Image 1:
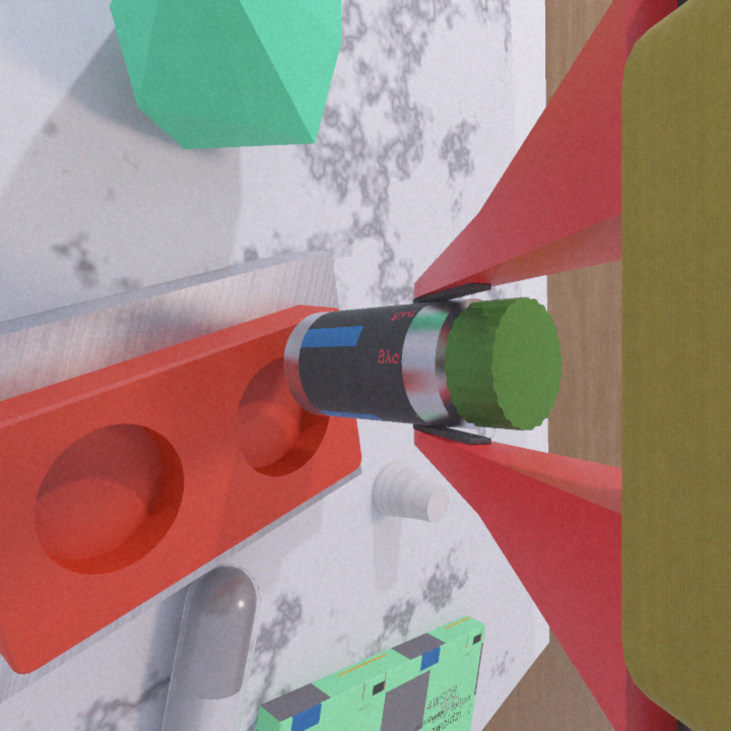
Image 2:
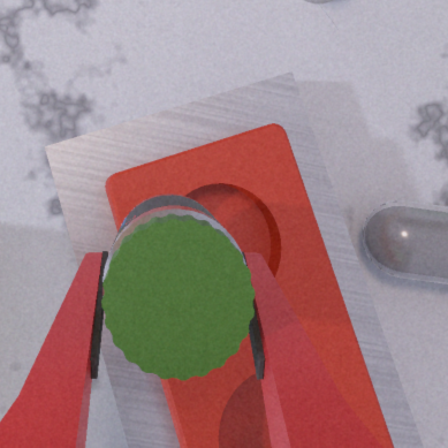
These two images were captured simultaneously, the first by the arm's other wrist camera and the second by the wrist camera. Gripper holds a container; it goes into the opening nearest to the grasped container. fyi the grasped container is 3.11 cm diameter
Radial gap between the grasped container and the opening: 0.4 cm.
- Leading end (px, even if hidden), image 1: [320, 363]
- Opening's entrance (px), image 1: [286, 416]
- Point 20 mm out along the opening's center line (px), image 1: [329, 428]
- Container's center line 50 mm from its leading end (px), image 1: [453, 363]
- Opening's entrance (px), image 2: [221, 246]
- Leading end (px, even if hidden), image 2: [169, 247]
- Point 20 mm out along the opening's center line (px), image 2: [237, 252]
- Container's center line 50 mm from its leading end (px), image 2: [174, 278]
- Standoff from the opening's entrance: 12.8 mm
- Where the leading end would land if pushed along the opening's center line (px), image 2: [163, 244]
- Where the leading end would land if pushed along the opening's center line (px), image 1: [293, 358]
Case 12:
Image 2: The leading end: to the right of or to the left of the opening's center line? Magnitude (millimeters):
Left, 18.6 mm
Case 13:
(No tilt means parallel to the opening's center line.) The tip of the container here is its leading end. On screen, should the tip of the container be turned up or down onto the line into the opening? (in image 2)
down
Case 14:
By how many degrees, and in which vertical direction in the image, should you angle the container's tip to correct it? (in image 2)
3° down
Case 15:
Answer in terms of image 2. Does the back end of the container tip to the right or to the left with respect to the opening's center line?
Left
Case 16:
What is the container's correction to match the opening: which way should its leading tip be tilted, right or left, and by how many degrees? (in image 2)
Left, 7 degrees
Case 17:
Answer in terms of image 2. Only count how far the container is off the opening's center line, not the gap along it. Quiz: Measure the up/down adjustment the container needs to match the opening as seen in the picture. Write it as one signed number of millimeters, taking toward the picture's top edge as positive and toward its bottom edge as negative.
-1.0 mm
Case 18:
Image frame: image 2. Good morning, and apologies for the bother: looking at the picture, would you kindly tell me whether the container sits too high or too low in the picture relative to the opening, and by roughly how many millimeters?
Too high, by 1.0 mm
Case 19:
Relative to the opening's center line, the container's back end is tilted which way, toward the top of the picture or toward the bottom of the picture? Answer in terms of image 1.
Up
